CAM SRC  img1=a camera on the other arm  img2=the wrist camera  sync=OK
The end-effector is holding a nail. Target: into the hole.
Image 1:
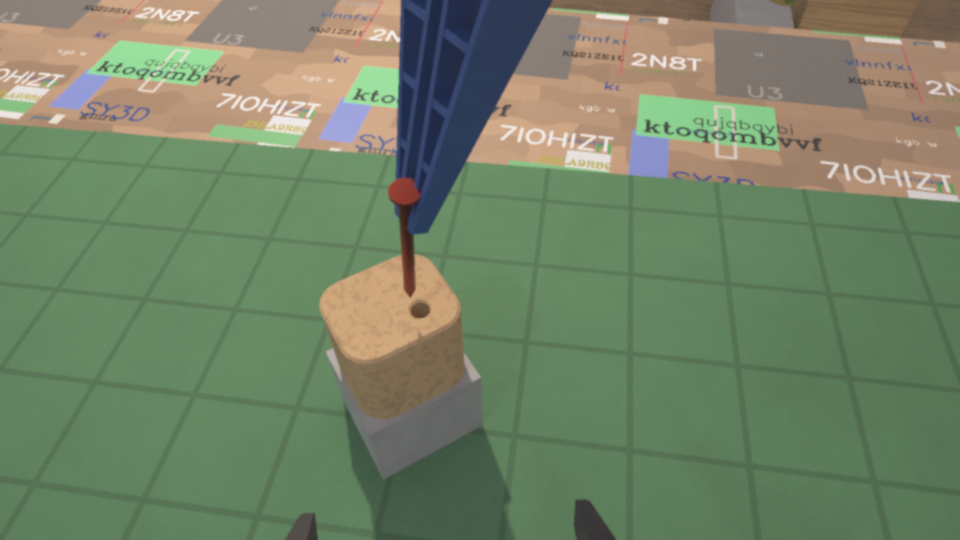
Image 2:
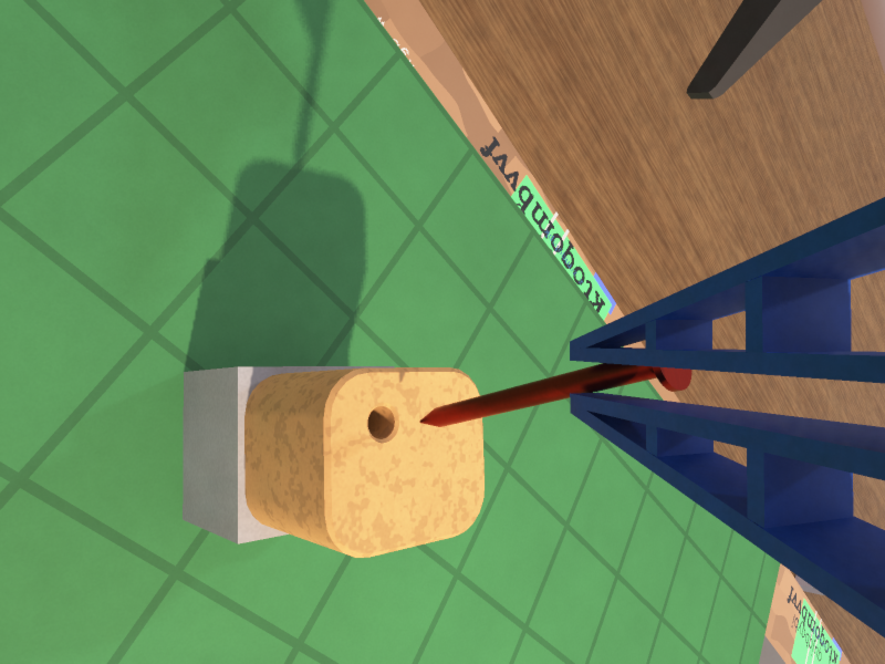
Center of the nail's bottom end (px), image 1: (410, 297)
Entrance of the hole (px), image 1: (420, 309)
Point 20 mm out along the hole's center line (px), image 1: (414, 268)
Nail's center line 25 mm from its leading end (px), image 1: (407, 253)
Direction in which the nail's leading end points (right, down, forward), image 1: [-0.07, 0.52, 0.85]
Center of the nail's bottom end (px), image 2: (420, 421)
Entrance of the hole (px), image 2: (383, 422)
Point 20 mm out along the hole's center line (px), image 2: (450, 426)
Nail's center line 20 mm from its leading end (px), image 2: (494, 403)
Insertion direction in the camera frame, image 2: [-0.65, 0.08, 0.76]
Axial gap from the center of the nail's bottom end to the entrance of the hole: 8 mm
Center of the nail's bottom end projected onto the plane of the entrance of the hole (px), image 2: (394, 420)
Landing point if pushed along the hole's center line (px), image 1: (412, 313)
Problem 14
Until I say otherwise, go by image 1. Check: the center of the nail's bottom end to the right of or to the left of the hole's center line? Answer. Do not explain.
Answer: Left
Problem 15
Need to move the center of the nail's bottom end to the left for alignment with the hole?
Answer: No
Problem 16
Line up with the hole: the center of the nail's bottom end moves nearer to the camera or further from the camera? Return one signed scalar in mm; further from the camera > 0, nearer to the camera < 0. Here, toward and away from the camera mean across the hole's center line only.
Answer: 1
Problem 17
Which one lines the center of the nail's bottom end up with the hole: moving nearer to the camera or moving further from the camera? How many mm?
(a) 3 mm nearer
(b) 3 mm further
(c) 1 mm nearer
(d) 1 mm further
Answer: d
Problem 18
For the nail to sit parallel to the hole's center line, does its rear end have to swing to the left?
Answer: Yes
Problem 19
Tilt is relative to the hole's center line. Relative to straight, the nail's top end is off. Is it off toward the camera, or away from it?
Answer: toward
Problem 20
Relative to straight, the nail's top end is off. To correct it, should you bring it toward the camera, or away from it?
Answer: away
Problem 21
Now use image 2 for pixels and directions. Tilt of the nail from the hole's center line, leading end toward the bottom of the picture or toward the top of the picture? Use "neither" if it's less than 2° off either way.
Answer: Down
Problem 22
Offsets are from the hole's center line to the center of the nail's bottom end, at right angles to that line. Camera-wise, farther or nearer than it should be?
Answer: Farther
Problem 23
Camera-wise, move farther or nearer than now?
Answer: Nearer
